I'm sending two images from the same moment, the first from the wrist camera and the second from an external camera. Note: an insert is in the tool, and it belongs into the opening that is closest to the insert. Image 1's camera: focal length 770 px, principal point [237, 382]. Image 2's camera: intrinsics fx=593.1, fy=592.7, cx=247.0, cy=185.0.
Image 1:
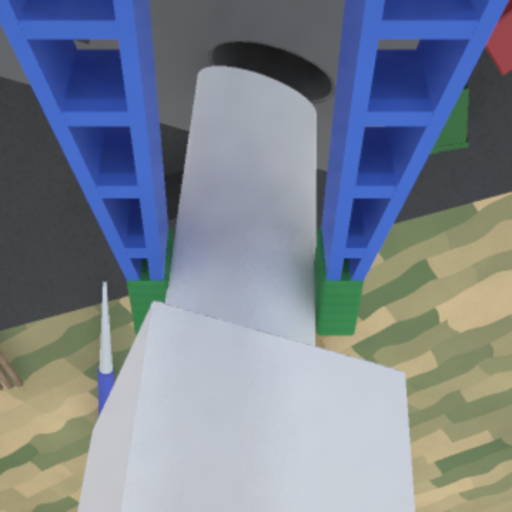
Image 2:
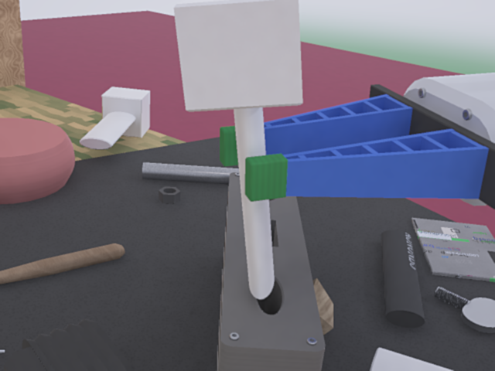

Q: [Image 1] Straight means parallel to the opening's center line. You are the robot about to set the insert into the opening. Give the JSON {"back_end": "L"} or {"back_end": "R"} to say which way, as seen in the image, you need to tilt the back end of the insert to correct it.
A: {"back_end": "R"}

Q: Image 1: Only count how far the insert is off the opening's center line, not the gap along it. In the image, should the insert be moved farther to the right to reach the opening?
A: Yes

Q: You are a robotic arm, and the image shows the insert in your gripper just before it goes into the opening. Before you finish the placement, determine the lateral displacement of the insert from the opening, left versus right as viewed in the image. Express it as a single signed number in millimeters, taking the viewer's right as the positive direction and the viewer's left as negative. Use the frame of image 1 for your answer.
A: -3.8 mm

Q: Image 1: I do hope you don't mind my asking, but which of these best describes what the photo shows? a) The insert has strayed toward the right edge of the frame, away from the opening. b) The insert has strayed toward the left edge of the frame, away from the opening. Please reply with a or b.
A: b

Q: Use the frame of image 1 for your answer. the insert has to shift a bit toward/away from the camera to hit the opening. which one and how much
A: toward, 2.6 mm

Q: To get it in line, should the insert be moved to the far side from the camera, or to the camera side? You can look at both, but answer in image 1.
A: To the camera side, 2.6 mm.

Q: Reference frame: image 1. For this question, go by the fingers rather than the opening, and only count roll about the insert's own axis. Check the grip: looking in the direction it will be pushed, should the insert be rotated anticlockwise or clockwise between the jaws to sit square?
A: It should be rotated anticlockwise between the jaws.

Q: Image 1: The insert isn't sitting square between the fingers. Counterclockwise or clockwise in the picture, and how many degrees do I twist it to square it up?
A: Counterclockwise, 21°

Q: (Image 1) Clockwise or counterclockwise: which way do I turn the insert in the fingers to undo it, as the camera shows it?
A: counterclockwise

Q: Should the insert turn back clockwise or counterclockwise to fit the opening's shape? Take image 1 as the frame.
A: counterclockwise

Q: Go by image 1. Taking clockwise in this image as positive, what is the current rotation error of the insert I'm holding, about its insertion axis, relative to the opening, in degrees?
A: +3°

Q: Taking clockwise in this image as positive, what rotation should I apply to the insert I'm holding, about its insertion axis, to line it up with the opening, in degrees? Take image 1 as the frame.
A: -3°

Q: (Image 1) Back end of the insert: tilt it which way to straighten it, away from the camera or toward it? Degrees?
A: Toward the camera, 8°

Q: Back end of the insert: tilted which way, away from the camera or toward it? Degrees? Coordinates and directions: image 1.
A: Away from the camera, 8°

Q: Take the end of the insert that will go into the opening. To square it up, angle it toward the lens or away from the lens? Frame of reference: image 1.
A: Away from the lens
